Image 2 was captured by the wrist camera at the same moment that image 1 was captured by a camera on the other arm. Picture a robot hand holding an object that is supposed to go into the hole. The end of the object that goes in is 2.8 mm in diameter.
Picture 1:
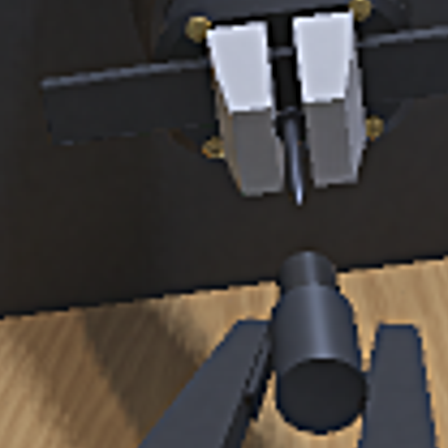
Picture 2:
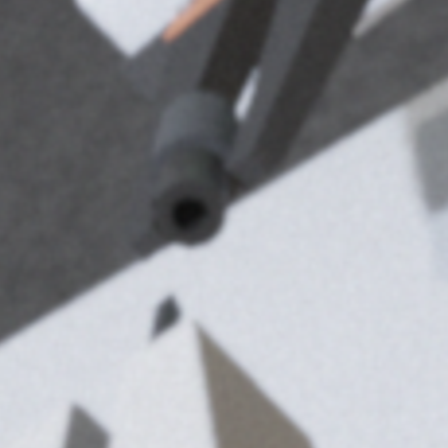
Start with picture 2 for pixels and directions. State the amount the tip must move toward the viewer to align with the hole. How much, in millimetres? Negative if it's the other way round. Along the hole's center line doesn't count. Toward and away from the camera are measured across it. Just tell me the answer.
-1
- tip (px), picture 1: (298, 204)
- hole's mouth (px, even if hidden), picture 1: (307, 279)
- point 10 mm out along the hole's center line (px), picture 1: (303, 246)
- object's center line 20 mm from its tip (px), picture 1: (293, 153)
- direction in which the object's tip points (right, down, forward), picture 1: [0.16, 0.45, -0.88]
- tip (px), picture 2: (171, 293)
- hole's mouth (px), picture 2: (190, 215)
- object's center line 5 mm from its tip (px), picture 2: (167, 316)
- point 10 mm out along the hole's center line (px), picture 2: (185, 250)
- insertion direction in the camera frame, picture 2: [0.08, -0.32, 0.94]
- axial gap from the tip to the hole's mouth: 22 mm
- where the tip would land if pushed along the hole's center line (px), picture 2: (183, 208)
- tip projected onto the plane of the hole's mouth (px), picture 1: (306, 272)
